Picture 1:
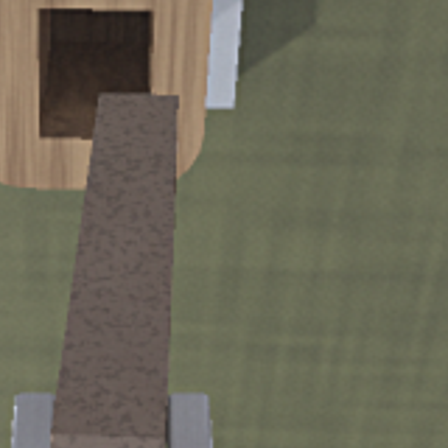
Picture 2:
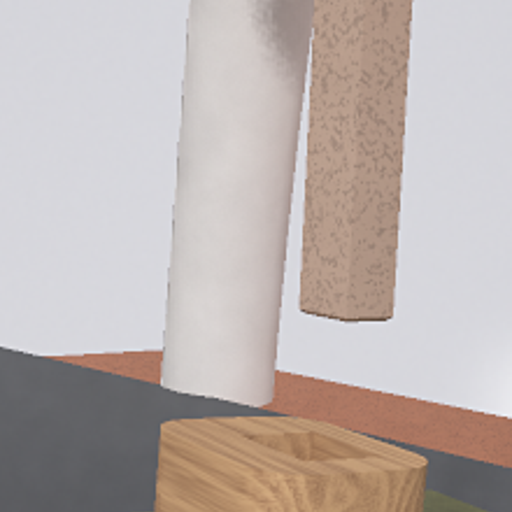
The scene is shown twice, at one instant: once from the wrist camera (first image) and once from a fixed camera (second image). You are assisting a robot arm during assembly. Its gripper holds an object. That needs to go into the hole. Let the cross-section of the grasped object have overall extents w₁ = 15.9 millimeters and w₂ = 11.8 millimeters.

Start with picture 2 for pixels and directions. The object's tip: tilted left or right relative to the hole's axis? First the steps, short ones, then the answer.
Tip at (345, 316)
50 mm back along its center line: (359, 66)
If it were straight, that would be at (367, 67)
The difference has a component of 8.6 px left
At about 5.07 px/mm, that's 8.6 / 5.07 = 1.7 mm
Its tail end leans asin(1.7 / 50) = 2° that way, so its tip points right
Final answer: Right

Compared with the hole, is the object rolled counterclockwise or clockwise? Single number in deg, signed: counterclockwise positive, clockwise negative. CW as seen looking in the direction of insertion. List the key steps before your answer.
Across its tip, its midline runs from (325, 317) to (364, 316)
Matched to the hole, that would run from (324, 317) to (364, 316)
So it's rolled about 1° counterclockwise
Final answer: +1

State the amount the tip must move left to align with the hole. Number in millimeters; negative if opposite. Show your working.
Tip at (345, 316), hole at (310, 445)
Gap along the axis ≈ 26.2 mm
Pushed straight in, it lands at (333, 442)
Its miss has a component of 23.5 px right
Scale that way ≈ 4.92 px/mm
Offset = 23.5 / 4.92 = 4.8 mm
Final answer: +4.8

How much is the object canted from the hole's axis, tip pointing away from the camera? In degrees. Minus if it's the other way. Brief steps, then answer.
If it were straight, the object would be seen about 85° from end-on
It's seen about 83° from end-on
Its tail end leans 85 - 83 = 2° closer to the camera, so its tip points farther from the camera
Final answer: +2

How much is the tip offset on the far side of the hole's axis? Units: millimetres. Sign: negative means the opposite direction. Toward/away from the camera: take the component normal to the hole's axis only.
+5.5
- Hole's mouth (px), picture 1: (95, 76)
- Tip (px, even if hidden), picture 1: (138, 140)
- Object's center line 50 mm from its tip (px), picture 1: (122, 324)
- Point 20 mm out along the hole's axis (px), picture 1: (92, 130)
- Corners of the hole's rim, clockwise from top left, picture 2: (239, 435), (314, 432), (383, 456), (304, 461)
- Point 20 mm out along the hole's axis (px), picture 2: (318, 348)
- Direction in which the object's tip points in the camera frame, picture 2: [-0.04, 0.99, 0.13]
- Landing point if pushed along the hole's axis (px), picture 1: (138, 68)

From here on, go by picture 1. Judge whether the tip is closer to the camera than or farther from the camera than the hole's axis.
Closer

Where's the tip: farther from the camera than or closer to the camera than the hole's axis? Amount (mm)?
Closer, 1.5 mm
